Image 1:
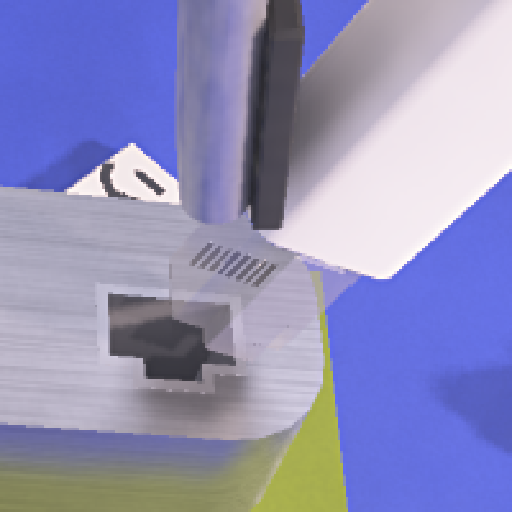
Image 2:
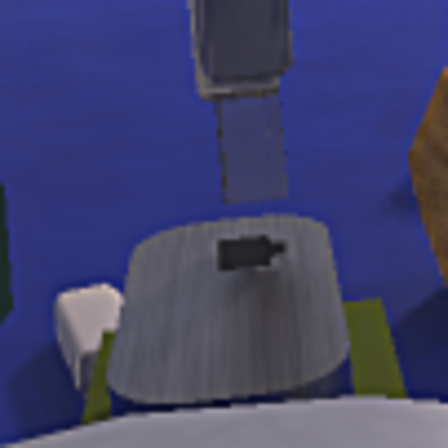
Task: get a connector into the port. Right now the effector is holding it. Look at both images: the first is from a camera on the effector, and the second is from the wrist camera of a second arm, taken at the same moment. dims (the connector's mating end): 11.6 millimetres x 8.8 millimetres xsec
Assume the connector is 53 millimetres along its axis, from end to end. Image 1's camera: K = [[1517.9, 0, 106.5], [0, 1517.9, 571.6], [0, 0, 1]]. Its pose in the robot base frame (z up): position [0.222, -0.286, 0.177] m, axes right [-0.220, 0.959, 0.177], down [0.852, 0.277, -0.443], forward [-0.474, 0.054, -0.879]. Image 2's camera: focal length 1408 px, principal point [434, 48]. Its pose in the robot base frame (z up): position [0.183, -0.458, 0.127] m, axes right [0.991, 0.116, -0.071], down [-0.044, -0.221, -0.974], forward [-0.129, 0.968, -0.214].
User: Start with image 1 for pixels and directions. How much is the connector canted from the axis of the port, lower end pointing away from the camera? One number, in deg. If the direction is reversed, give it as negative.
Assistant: -6
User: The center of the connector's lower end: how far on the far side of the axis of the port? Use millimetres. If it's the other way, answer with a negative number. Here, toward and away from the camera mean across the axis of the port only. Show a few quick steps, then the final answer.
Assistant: Image 1: lower end at [222, 307], port at [170, 329]
Image 2: lower end at [249, 201], port at [243, 253]
Let g be the gap along the axis, d the offset away from image 1's camera, and s the offset to the right in image 1
s ≈ 3.8 mm
In image 1 it looks 3.6 mm out along the axis: 0.61 g + 0.79 d - 0.02 s = 3.6
In image 2 it looks 6.9 mm out along the axis: 0.94 g + 0.13 d + 0.31 s = 6.9
Solving: g = 6.1 mm, d = -0.1 mm
Final answer: -0.1
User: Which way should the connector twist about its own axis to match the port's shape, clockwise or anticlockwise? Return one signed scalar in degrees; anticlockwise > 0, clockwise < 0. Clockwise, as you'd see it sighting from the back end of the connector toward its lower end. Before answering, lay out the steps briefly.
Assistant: Across its lower end, its midline runs from [168, 290] to [275, 323]
Matched to the port, that would run from [168, 290] to [275, 323]
So it's rolled about 0°
Final answer: 0
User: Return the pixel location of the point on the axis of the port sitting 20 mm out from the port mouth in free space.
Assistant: [221, 191]
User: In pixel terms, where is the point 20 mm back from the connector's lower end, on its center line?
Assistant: [352, 176]
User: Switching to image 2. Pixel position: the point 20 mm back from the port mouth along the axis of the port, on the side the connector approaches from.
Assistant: [229, 113]
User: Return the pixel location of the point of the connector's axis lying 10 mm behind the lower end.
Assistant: [243, 130]
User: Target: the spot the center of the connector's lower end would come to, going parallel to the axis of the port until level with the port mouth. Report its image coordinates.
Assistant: [254, 243]
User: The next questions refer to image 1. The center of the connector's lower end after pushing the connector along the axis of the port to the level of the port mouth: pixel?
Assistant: [207, 345]
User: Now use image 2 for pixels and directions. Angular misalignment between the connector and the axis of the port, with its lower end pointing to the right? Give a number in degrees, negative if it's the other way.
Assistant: -1
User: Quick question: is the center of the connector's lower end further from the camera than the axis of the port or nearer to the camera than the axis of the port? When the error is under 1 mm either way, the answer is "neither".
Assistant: further
